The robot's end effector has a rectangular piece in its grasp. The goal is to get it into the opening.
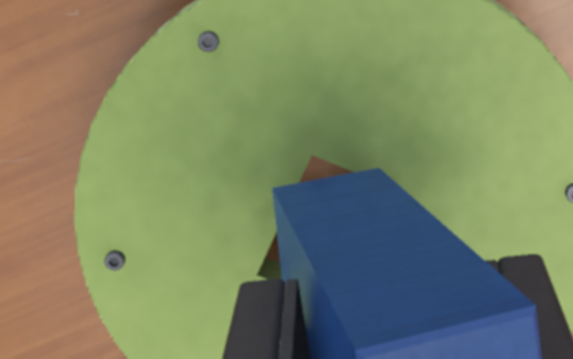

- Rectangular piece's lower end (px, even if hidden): (334, 249)
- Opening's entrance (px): (332, 234)
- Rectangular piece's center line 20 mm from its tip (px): (356, 285)
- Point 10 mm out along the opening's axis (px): (330, 261)
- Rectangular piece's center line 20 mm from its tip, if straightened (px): (329, 310)
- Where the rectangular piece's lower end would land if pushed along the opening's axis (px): (335, 228)
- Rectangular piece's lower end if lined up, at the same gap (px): (330, 255)

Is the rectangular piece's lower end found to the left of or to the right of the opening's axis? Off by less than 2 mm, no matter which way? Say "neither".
neither

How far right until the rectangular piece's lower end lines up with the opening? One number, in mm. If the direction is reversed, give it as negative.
-0.6

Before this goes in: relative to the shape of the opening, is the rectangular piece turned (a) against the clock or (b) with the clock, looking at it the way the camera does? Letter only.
a

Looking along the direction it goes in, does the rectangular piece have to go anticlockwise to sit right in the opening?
No

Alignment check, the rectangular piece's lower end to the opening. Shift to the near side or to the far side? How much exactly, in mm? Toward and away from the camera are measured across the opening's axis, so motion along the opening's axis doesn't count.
1.4 mm to the far side

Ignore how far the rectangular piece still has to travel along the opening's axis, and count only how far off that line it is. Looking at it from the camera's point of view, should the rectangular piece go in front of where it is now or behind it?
behind

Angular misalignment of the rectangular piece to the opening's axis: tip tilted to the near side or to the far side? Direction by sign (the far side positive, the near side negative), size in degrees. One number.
13

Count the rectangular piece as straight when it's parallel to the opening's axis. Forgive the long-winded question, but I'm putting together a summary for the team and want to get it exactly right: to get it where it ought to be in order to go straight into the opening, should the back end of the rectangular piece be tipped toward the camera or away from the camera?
Away
